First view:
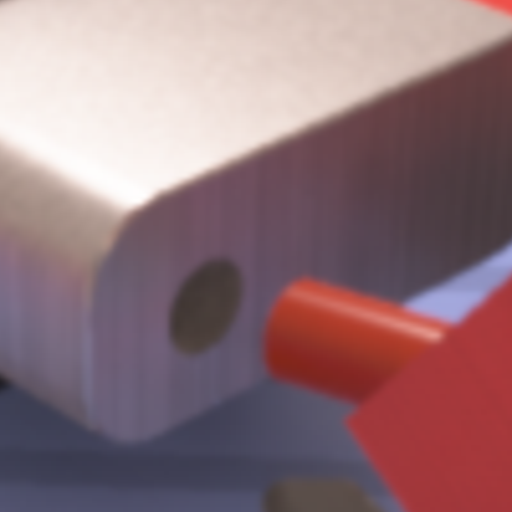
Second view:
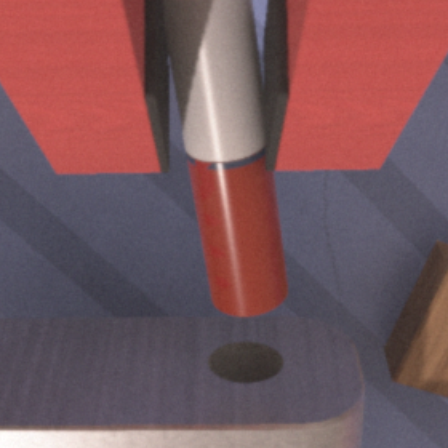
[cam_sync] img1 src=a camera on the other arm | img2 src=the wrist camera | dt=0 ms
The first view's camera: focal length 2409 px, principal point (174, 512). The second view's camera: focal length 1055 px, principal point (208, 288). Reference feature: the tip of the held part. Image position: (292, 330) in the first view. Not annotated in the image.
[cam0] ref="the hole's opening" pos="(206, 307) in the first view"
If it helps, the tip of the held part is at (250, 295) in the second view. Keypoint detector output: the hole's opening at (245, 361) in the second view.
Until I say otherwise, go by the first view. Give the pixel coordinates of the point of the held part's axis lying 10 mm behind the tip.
(374, 355)
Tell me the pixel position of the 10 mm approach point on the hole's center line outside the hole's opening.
(274, 344)
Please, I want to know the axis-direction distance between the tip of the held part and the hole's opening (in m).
0.0128 m
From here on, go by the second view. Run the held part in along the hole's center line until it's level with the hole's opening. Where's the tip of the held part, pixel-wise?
(249, 373)
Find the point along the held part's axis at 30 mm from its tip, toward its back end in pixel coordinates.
(219, 92)
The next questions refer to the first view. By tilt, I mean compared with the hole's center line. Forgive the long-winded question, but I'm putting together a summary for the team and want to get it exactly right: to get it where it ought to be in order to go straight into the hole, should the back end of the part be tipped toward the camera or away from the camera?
Toward
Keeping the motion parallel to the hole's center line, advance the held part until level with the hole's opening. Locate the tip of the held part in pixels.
(202, 282)
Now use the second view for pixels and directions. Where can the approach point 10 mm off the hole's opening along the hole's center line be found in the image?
(245, 301)
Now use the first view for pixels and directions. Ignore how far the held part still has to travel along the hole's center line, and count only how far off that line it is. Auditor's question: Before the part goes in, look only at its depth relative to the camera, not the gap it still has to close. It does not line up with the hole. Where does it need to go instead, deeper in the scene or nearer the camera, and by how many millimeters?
Deeper in the scene, 2.4 mm
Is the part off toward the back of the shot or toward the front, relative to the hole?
Toward the front
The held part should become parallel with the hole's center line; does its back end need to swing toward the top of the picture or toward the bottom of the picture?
Down
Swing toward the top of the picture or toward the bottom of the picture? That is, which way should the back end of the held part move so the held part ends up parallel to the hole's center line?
Down
